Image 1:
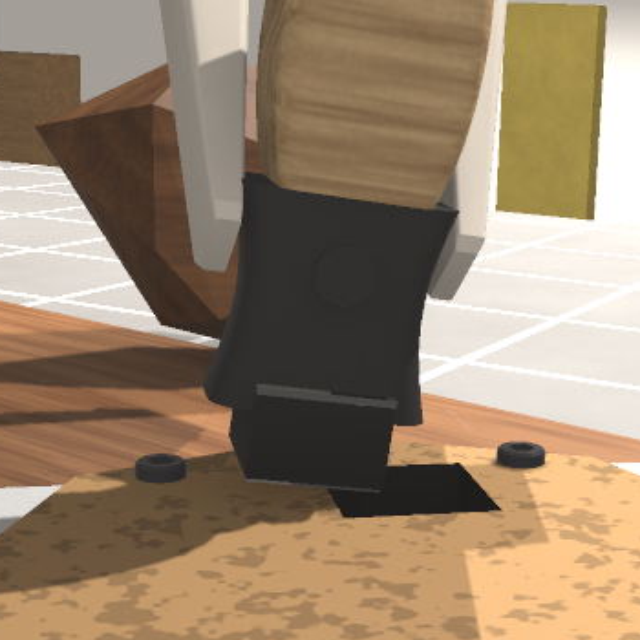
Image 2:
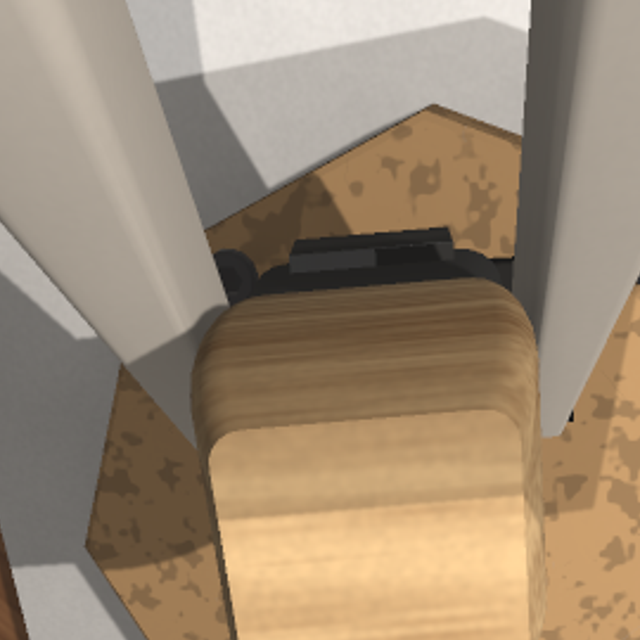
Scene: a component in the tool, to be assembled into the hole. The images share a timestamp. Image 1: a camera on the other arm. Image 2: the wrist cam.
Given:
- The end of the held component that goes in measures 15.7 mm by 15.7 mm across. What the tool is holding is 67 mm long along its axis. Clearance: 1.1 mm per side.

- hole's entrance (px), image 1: [405, 488]
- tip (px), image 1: [302, 466]
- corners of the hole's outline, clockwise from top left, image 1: [315, 468], [459, 462], [502, 510], [343, 518]
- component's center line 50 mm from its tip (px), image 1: [371, 33]
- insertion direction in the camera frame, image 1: [-0.04, 0.98, 0.19]
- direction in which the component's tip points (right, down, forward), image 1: [-0.17, 0.97, 0.15]
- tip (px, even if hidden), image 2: [379, 309]
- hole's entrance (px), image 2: [488, 344]
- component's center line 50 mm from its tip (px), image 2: [377, 462]
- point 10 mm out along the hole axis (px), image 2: [483, 369]
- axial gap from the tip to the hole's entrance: 2 mm
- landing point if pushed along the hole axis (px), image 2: [381, 306]
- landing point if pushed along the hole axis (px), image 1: [302, 480]
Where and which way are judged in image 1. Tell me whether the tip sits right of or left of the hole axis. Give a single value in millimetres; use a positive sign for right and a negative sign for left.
-12
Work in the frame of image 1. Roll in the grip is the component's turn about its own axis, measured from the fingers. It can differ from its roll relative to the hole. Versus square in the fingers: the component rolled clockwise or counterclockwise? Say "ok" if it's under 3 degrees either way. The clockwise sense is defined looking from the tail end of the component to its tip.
ok
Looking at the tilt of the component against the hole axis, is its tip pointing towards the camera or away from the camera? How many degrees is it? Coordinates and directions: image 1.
towards, 2 degrees
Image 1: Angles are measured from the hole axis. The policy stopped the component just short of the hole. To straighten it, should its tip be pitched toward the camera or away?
Its tip should be pitched away from the camera.
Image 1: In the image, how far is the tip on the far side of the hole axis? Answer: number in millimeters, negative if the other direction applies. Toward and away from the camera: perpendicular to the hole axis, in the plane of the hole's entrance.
+2
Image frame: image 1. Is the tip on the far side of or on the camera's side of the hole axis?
far side
